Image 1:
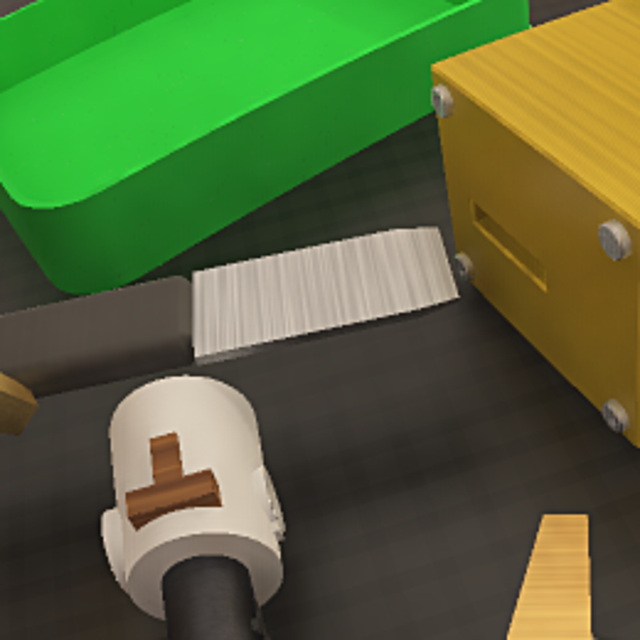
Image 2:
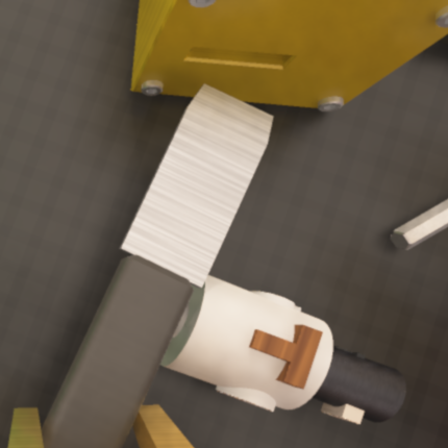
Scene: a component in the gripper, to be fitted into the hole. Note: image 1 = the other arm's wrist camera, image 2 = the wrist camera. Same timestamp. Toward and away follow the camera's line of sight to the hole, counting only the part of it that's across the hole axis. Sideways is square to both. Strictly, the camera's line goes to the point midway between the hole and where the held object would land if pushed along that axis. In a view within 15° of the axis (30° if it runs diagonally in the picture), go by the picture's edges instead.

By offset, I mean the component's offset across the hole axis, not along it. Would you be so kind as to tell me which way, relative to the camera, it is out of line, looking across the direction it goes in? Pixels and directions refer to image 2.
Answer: Toward the camera
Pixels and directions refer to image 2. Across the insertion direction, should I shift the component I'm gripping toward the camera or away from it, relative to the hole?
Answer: I should shift it away from the camera.
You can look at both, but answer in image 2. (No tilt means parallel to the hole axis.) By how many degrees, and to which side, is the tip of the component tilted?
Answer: 17.7° to the right
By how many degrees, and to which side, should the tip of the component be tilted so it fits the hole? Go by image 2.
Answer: 17.7° to the left
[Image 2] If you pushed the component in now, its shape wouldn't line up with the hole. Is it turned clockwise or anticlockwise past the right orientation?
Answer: It's turned clockwise past it.
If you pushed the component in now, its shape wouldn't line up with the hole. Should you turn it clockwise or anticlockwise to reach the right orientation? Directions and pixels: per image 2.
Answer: Turn it anticlockwise.
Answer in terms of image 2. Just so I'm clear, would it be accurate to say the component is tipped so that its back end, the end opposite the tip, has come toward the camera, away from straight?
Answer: Yes
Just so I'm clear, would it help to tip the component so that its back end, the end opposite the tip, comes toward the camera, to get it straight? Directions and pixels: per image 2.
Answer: No
